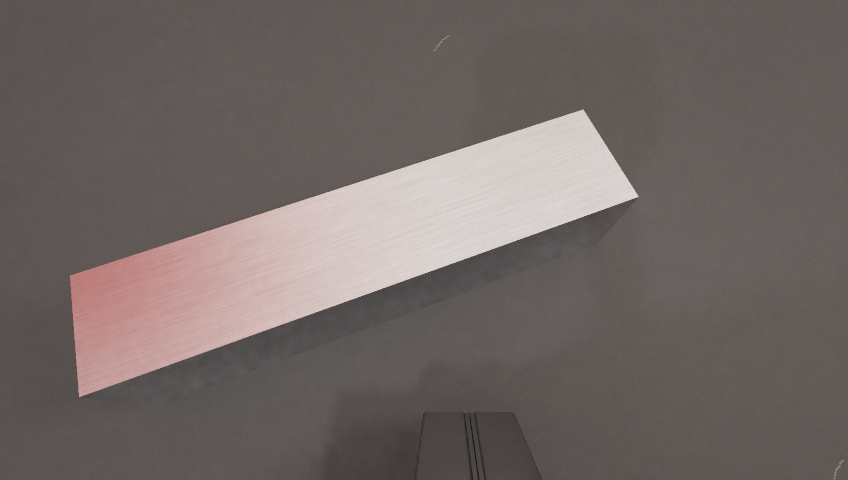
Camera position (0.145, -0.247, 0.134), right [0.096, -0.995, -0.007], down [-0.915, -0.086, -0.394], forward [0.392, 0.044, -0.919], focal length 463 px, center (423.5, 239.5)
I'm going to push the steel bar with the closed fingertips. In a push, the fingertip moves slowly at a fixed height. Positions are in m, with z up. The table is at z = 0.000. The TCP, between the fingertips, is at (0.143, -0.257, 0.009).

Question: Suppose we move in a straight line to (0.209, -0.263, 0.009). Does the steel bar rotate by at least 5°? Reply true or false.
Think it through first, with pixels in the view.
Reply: The push goes from (468, 448) to (500, 211).
In the view, it goes mostly up.
The center of mass is at (370, 257). Projected to the push's height, it's at (372, 265).
The push's line passes right of the center of mass.
Pushing up, right of the center of mass, turns it counterclockwise.
Answer: true

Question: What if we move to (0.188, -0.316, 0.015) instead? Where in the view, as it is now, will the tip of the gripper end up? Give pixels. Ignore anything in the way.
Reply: (699, 290)

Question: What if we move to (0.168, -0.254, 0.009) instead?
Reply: (461, 347)

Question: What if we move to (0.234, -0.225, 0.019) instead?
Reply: (382, 114)
